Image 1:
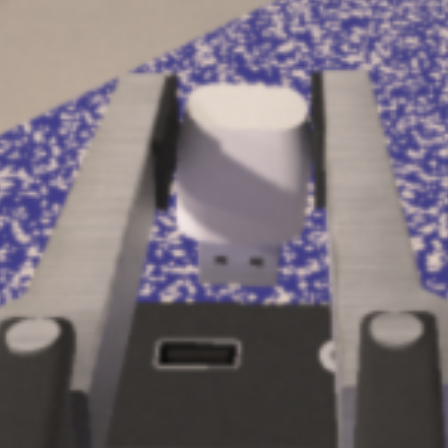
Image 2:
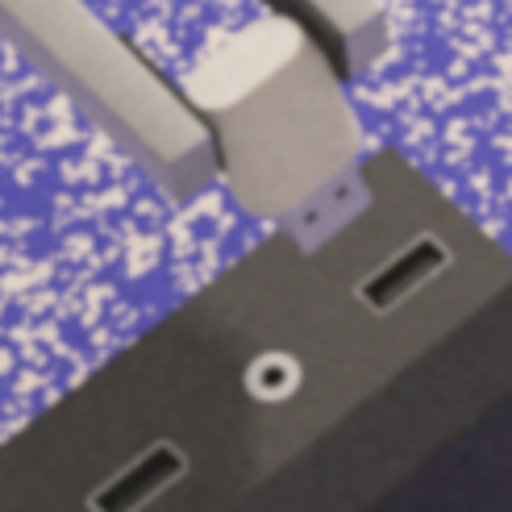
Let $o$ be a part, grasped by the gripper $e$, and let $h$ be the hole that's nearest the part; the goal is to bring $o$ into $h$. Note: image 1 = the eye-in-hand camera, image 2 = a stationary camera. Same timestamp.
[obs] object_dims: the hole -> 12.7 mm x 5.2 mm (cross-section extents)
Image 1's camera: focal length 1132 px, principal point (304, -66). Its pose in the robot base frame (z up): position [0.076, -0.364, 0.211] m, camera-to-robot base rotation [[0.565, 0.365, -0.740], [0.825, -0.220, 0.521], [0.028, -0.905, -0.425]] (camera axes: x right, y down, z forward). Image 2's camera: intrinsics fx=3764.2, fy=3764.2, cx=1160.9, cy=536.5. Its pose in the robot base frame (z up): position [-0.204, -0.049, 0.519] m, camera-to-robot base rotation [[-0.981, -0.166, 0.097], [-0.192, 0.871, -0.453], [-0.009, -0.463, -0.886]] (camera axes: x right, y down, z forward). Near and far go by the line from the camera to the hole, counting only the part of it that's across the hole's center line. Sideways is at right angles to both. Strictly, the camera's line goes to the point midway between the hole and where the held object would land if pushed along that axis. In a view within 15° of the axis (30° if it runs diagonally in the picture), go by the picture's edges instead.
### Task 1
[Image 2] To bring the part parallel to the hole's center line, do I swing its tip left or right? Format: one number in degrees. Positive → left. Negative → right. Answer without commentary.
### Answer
5
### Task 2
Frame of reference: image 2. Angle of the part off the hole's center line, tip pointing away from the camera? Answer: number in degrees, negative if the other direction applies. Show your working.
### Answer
If it were straight, the part would be seen about 35° from end-on
It's seen about 42° from end-on
Its upper end leans 42 - 35 = 7° away from the camera, so its tip points toward the camera
So: -7
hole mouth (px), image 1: (197, 354)
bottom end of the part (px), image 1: (238, 274)
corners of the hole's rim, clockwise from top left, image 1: (159, 341), (237, 342), (236, 367), (156, 366)
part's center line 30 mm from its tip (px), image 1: (246, 128)
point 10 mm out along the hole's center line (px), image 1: (196, 306)
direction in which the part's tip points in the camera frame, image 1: [-0.07, 0.83, 0.55]
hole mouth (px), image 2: (403, 273)
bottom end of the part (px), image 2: (330, 221)
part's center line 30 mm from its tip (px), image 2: (254, 82)
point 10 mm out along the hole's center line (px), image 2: (390, 235)
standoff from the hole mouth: 18.5 mm
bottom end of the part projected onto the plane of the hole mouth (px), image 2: (357, 293)
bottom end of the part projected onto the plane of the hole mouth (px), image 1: (237, 365)
